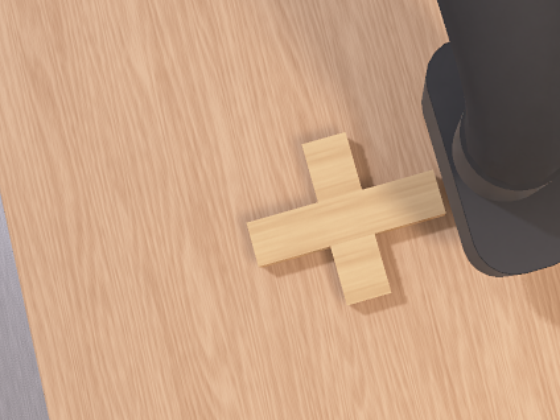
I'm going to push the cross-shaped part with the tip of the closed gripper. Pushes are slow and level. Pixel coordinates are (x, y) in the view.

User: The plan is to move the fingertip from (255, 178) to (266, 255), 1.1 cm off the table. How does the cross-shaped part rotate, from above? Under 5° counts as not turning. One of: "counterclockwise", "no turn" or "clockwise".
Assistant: counterclockwise
